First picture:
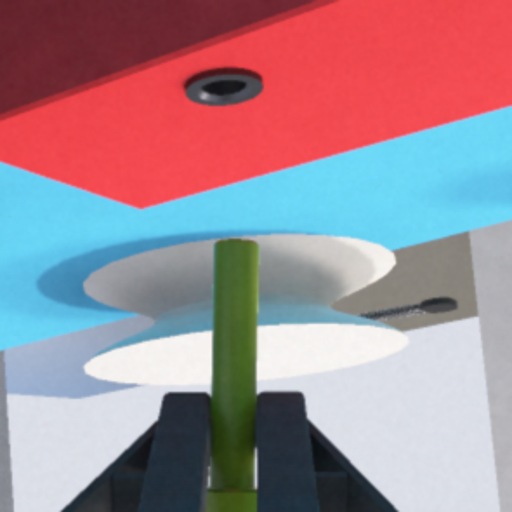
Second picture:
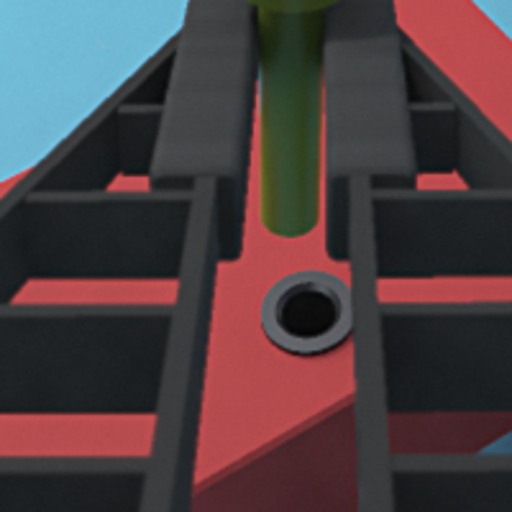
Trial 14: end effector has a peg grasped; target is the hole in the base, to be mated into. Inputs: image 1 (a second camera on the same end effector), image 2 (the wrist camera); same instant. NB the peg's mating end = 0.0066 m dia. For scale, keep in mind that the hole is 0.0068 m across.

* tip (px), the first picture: (236, 242)
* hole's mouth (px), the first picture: (224, 91)
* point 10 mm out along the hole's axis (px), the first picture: (230, 155)
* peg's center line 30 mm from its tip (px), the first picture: (232, 451)
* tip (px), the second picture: (289, 217)
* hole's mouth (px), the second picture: (308, 310)
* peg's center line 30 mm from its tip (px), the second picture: (291, 12)
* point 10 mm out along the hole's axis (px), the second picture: (300, 262)
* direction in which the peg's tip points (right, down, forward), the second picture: [-0.01, 0.75, 0.67]
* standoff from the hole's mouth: 24 mm
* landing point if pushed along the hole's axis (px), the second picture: (309, 337)
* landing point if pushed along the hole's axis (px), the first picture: (222, 80)

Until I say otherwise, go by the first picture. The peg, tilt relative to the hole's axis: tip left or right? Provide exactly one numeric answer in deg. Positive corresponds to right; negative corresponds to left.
6

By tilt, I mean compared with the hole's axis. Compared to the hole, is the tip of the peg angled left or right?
Right.

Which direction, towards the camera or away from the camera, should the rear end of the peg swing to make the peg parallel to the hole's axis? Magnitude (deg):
towards, 5°

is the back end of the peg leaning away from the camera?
yes

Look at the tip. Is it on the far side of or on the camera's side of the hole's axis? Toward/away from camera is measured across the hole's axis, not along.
camera's side

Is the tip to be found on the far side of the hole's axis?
no

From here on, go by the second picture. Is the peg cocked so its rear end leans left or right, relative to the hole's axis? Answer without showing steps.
right
